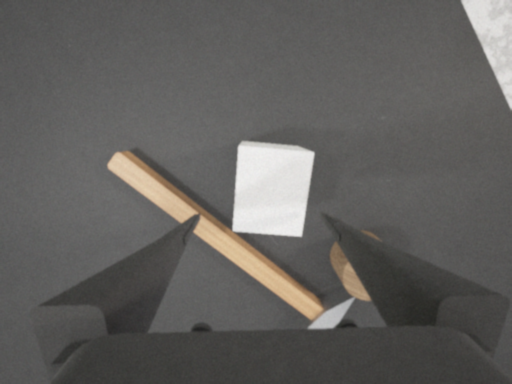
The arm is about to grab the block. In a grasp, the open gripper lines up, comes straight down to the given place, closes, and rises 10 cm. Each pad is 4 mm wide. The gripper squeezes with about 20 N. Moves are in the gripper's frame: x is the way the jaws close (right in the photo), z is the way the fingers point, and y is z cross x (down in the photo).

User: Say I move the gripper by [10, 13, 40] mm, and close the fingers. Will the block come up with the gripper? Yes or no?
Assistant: Yes

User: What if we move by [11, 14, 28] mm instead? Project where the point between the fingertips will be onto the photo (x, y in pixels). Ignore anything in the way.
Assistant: [271, 218]

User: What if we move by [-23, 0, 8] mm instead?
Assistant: [228, 211]
